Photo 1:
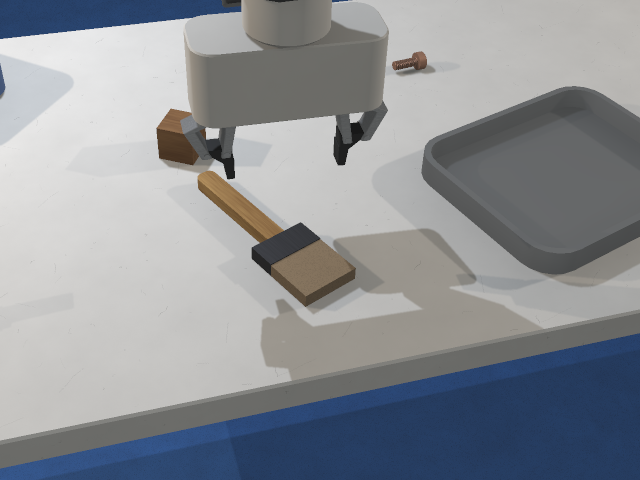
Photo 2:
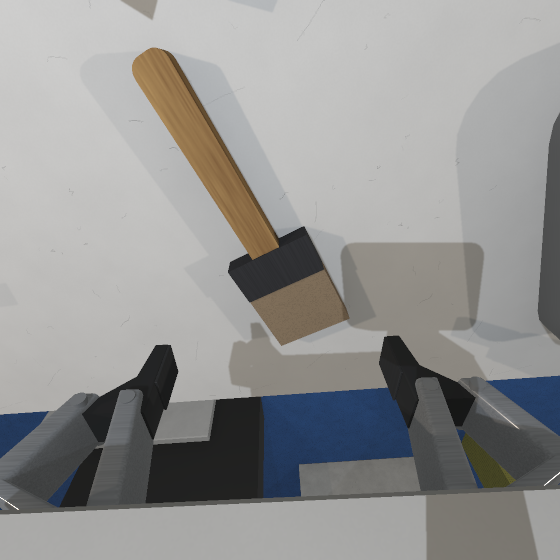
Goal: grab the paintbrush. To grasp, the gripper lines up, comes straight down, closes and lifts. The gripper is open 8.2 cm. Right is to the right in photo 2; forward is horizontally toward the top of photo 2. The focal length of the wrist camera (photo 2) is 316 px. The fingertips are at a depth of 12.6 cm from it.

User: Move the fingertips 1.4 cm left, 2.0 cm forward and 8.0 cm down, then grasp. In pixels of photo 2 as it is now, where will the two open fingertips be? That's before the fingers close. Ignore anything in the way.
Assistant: (178, 230) and (321, 225)

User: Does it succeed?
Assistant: Yes.

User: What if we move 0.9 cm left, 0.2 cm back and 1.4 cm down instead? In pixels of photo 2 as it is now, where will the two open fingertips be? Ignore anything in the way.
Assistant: (162, 337) and (349, 330)
